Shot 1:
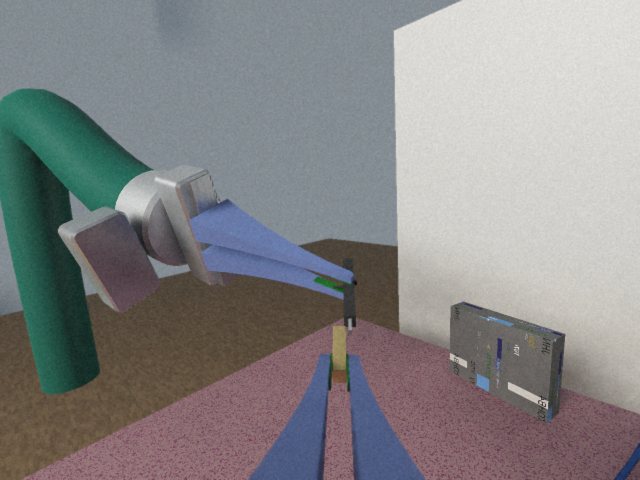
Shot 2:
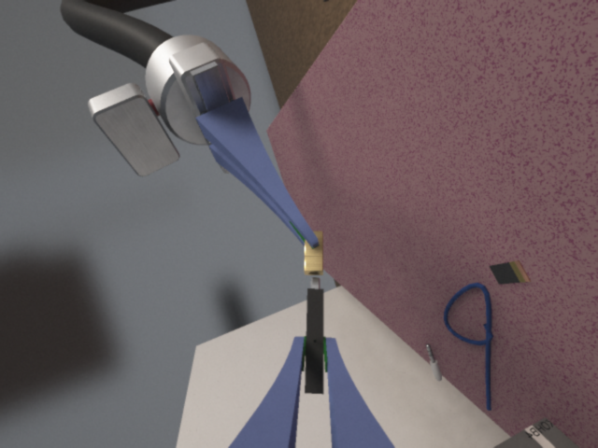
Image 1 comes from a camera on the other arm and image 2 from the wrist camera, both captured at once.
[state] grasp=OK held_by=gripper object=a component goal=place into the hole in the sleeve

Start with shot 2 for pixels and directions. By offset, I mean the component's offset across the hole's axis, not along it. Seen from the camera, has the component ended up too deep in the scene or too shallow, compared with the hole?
Too deep
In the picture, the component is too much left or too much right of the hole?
Too much right
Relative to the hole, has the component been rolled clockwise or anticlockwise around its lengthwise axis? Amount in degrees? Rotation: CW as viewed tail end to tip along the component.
Clockwise, 3 degrees
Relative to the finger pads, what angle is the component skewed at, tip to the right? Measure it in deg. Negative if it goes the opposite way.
0
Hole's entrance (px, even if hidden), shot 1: (339, 332)
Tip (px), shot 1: (350, 332)
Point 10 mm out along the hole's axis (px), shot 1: (339, 317)
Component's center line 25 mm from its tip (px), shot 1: (349, 296)
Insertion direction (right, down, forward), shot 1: [-0.05, 0.58, -0.82]
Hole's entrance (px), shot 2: (313, 273)
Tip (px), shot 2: (315, 277)
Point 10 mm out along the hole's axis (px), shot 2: (313, 291)
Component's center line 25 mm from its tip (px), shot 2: (315, 325)
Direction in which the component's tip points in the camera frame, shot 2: [0.04, -0.86, 0.51]
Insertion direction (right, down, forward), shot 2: [0.04, -0.86, 0.51]
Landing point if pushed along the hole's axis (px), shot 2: (315, 276)
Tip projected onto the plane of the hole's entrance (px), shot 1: (350, 333)
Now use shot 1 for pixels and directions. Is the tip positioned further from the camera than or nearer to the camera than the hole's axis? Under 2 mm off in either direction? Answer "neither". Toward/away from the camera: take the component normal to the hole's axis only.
neither
